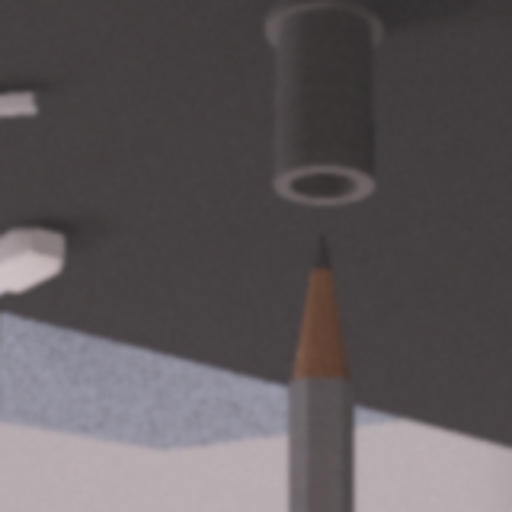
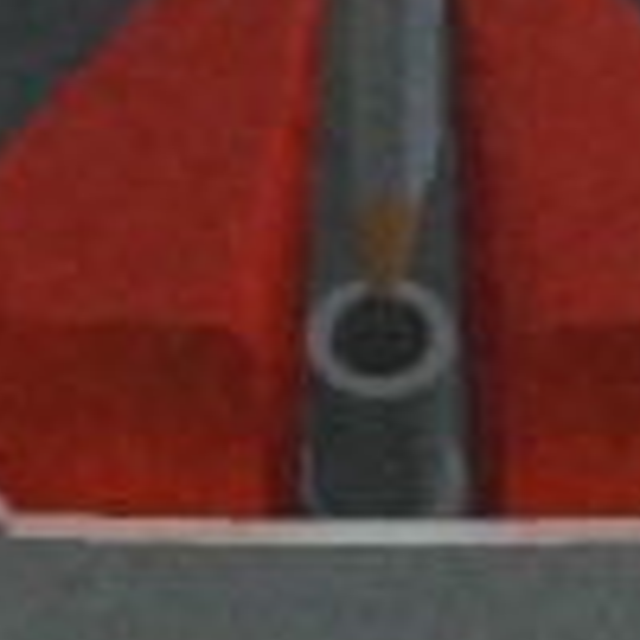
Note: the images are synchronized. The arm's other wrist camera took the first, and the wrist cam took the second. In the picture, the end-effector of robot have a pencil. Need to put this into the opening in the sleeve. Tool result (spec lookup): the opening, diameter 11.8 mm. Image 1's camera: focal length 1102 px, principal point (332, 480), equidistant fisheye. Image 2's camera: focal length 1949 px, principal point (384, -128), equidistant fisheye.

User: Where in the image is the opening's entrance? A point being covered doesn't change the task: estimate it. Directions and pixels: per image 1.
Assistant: (324, 186)
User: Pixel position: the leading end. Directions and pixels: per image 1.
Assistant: (322, 236)
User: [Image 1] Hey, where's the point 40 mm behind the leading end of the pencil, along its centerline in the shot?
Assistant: (321, 484)
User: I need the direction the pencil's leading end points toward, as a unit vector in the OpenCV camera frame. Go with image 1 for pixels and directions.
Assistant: [0.00, -1.00, 0.07]
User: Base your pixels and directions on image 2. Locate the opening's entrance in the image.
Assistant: (380, 335)
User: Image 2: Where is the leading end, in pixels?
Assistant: (383, 323)
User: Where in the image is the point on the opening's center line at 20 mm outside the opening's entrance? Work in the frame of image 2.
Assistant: (380, 225)
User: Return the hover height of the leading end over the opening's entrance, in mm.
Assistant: 11.5 mm
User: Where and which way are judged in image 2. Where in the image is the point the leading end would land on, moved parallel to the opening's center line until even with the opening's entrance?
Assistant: (383, 383)
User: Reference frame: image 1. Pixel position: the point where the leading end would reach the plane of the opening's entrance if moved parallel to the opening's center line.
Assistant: (322, 170)
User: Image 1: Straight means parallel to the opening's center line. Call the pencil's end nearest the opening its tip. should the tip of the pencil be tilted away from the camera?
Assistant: yes
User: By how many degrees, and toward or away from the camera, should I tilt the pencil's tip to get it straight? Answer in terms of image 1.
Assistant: 3 degrees, away from the camera.
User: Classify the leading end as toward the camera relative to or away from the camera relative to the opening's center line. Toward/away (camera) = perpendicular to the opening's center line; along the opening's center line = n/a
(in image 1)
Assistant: Toward
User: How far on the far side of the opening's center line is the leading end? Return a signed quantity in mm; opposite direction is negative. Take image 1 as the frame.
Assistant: -6.7
